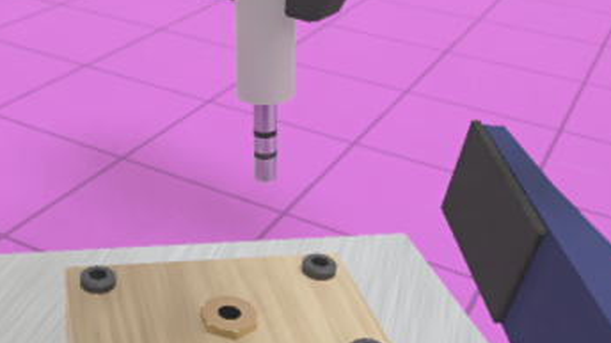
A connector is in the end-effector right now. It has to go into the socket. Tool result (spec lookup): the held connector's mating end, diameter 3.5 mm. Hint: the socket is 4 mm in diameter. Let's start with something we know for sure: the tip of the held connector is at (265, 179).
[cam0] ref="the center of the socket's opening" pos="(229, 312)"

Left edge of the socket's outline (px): (217, 311)
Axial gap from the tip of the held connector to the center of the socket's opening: 23.8 mm
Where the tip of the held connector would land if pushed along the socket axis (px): (249, 301)
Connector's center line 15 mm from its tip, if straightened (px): (277, 89)
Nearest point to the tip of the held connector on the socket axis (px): (243, 189)
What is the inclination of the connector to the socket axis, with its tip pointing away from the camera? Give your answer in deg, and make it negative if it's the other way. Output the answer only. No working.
-1
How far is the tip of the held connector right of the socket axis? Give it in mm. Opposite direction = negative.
3.0
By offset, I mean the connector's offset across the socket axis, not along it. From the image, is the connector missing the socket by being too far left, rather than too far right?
No
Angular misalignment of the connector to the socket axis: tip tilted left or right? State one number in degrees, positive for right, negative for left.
7
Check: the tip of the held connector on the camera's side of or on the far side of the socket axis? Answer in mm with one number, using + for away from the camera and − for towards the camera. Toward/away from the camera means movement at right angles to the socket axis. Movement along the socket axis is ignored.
4.0
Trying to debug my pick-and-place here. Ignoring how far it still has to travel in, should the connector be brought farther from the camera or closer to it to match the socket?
Closer
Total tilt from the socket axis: 7°
